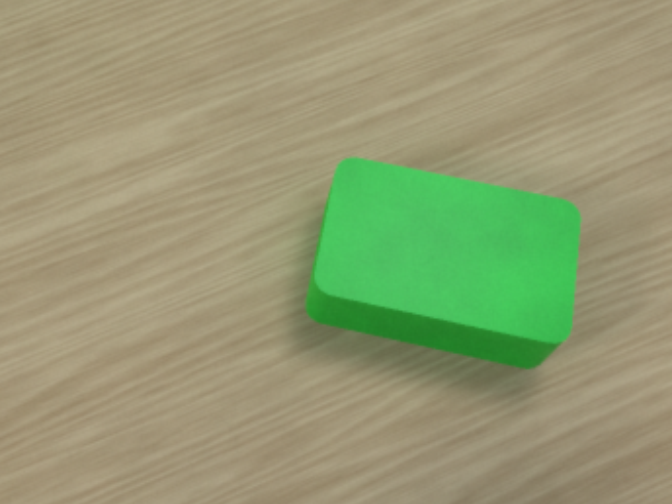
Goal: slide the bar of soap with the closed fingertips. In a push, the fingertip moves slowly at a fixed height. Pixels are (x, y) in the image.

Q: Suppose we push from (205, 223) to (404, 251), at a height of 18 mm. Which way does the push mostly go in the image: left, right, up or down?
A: right

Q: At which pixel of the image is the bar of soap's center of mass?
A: (439, 262)

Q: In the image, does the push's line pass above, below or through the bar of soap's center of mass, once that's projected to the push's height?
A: Through it

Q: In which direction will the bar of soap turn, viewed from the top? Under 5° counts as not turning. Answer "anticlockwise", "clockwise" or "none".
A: none
